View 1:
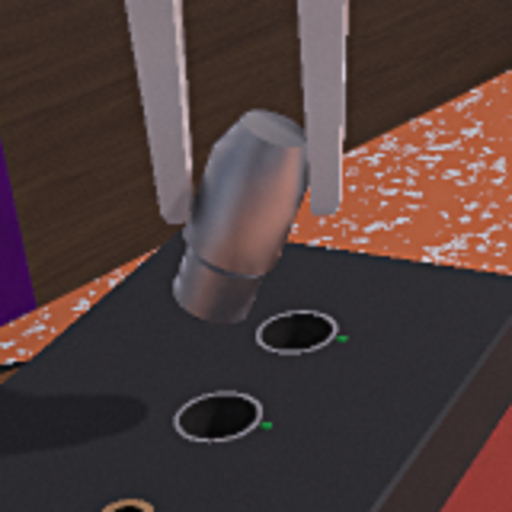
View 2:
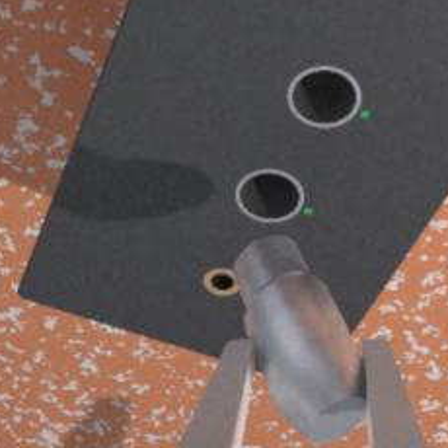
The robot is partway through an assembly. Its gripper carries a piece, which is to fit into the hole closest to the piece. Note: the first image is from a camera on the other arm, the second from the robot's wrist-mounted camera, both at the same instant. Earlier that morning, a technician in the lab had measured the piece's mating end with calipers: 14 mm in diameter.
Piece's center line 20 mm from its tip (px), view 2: [297, 333]
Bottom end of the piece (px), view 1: [207, 308]
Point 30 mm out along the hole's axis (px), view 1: [196, 272]
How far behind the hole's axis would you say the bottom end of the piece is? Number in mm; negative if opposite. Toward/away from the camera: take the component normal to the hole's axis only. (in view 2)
-3.4
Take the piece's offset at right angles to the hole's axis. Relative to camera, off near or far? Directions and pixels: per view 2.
Near
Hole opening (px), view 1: [218, 416]
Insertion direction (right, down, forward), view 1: [0.07, 0.86, 0.51]
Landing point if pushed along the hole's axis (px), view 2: [271, 185]
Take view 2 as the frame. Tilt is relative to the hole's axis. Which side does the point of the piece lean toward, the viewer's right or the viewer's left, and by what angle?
The viewer's left, 25°
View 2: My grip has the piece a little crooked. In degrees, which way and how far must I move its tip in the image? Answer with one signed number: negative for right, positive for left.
-25°
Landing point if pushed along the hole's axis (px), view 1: [222, 406]
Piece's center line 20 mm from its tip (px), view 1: [242, 216]
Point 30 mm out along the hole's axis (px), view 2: [256, 301]
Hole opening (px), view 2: [269, 196]
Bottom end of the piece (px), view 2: [262, 253]
